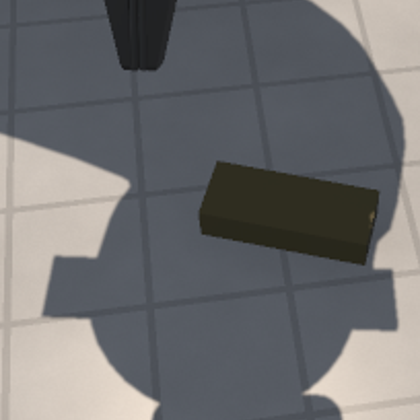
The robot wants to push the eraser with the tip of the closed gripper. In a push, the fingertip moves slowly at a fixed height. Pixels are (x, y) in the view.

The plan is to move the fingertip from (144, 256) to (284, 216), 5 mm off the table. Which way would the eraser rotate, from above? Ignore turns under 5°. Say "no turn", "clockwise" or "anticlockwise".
clockwise
